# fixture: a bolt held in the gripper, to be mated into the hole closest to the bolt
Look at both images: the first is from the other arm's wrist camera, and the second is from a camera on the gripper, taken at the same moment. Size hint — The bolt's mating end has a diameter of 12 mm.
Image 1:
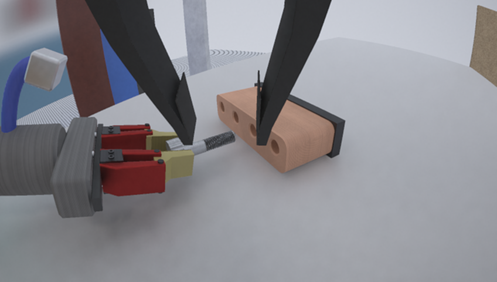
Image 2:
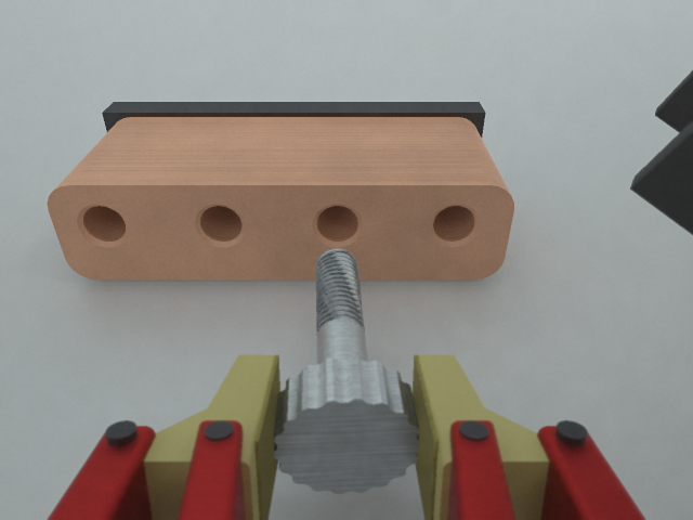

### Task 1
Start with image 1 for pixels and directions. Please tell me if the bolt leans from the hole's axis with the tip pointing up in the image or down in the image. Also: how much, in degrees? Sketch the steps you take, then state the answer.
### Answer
Tip at [233, 136]
30 mm back along its center line: [204, 145]
If it were straight, that would be at [203, 145]
The difference has a component of 0.7 px down in the image
At about 1.1 px/mm, that's 0.7 / 1.1 = 0.6 mm
Its rear end leans asin(0.6 / 30) = 1° that way, so its tip points up in the image
Answer: Up, 1°
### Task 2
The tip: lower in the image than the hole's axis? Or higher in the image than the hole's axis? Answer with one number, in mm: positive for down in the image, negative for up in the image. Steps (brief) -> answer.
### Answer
Tip at [233, 136], hole at [252, 130]
Gap along the axis ≈ 21.5 mm
Pushed straight in, it lands at [252, 130]
Its miss has a component of 0.3 px up in the image
Scale that way ≈ 1.01 px/mm
Offset = 0.3 / 1.01 = 0.3 mm
Answer: -0.3
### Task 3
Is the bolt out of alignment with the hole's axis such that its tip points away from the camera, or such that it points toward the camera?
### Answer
Away
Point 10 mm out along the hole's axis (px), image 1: [243, 133]
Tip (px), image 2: [336, 264]
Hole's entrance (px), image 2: [337, 226]
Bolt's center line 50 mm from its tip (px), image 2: [344, 400]
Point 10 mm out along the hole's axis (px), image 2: [337, 243]
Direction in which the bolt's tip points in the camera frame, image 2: [-0.05, -0.56, 0.82]
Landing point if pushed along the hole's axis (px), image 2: [337, 225]
